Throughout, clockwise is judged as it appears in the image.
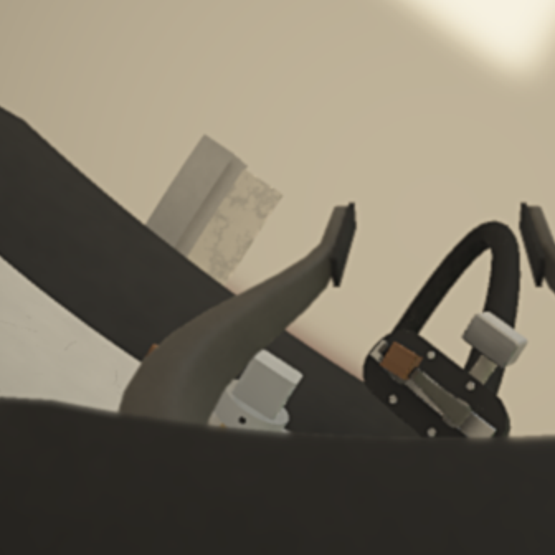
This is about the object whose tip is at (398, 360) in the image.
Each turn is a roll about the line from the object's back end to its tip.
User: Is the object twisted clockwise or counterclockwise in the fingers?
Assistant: Counterclockwise
